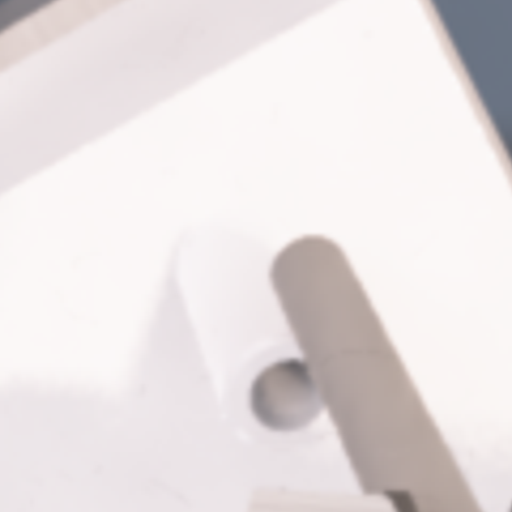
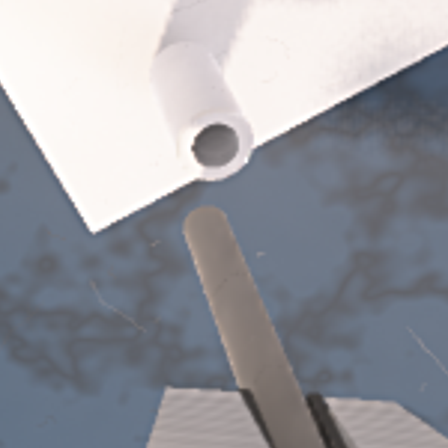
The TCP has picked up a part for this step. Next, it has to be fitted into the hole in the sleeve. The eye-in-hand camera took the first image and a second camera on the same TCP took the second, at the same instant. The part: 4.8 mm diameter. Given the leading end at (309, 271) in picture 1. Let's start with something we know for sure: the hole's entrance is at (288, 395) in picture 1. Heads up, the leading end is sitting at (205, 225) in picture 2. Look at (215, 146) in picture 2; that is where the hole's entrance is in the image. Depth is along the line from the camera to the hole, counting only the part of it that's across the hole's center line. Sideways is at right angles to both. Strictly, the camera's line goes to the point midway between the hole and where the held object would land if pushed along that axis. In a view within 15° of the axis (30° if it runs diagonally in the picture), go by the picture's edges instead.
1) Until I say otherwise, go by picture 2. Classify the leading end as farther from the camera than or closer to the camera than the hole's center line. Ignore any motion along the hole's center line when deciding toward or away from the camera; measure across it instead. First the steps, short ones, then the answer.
Picture 2: leading end at (205, 225), hole at (215, 146)
Picture 1: leading end at (309, 271), hole at (288, 395)
Let g be the gap along the axis, d the offset away from picture 2's camera, and s the offset to the right in picture 2
s ≈ -4.2 mm
In picture 2 it looks 7.2 mm out along the axis: 0.42 g + 0.91 d + 0.03 s = 7.2
In picture 1 it looks -6.3 mm out along the axis: 0.46 g - 0.89 d + 0.03 s = -6.3
Solving: g = 1.1 mm, d = 7.5 mm
So: Farther
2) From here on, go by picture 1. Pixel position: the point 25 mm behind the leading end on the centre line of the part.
(401, 462)
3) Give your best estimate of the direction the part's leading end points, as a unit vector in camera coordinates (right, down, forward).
[-0.03, -0.47, 0.88]
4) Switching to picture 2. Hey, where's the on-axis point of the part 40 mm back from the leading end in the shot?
(290, 443)
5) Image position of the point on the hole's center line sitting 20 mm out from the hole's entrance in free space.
(254, 230)
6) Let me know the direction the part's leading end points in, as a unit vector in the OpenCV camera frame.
[-0.02, -0.56, 0.83]
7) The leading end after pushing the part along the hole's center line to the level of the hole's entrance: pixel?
(203, 221)
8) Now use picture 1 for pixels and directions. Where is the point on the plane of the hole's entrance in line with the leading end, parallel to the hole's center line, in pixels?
(306, 264)
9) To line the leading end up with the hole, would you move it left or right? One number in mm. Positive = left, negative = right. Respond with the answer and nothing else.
4.1
